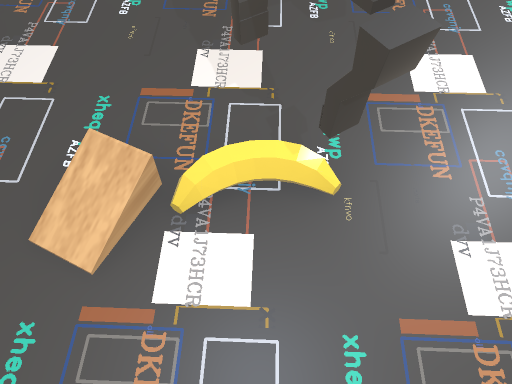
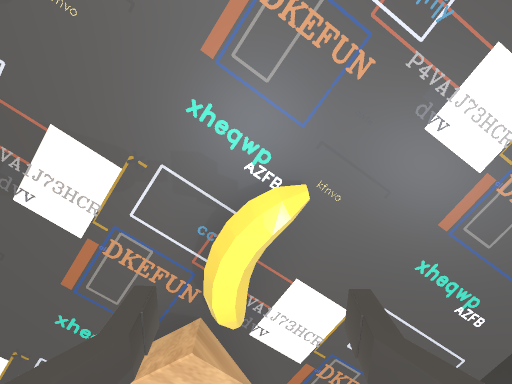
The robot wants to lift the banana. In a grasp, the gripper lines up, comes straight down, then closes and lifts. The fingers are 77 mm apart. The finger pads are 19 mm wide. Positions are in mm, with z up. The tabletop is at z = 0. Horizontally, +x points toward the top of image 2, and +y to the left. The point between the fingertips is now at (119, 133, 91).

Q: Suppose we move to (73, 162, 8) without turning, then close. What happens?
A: It's held firmly, and lifts cleanly.

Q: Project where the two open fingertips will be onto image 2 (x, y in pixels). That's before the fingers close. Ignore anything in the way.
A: (156, 284) and (266, 286)

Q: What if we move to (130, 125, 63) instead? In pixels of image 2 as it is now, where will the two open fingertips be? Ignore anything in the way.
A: (188, 249) and (348, 251)

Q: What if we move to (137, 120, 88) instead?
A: (187, 260) and (378, 263)
